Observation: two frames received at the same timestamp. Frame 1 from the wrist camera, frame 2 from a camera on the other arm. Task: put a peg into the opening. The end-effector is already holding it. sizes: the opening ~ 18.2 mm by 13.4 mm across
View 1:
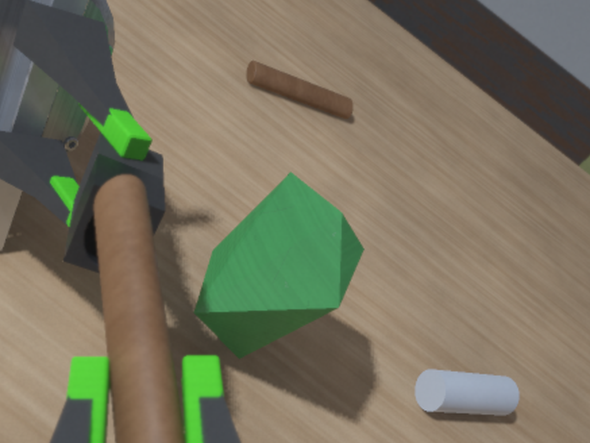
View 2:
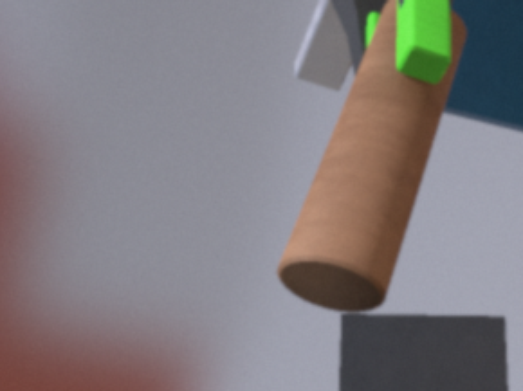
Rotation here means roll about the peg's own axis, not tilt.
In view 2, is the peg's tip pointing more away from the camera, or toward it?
Toward
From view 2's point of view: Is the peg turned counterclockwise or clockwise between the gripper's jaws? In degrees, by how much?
Counterclockwise, 19°
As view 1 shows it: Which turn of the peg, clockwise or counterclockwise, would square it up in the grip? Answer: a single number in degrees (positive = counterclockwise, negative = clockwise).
+19
